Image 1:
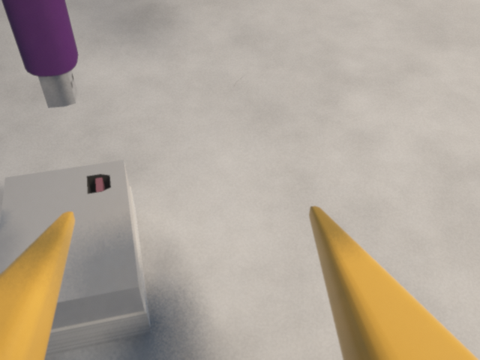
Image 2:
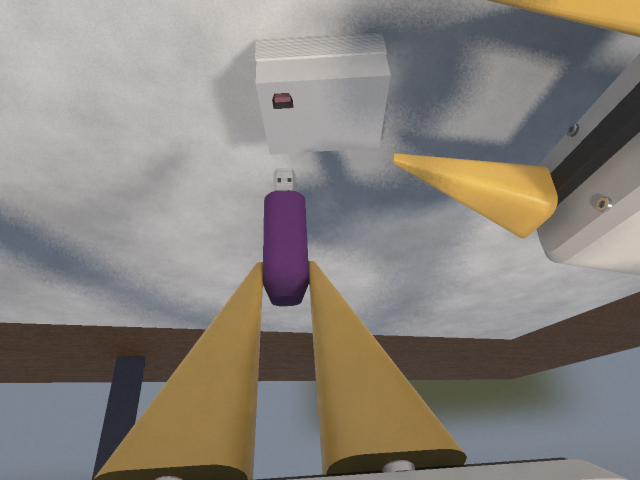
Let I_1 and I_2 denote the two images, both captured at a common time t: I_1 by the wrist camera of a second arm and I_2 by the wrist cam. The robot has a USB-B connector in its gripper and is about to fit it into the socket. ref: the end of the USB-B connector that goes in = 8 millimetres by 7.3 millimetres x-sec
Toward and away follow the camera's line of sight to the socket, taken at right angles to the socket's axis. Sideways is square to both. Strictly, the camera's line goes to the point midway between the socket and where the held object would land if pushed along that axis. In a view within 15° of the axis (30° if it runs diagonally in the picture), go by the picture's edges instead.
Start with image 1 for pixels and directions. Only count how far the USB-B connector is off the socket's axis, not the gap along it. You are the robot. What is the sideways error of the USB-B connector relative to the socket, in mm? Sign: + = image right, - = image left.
-3.3 mm
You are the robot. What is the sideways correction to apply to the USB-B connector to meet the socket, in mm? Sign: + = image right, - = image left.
+3.3 mm
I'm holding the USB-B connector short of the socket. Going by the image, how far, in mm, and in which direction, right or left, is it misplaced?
3.3 mm, left
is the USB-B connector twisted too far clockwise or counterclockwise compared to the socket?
clockwise
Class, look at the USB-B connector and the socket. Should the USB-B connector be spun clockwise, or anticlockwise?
anticlockwise
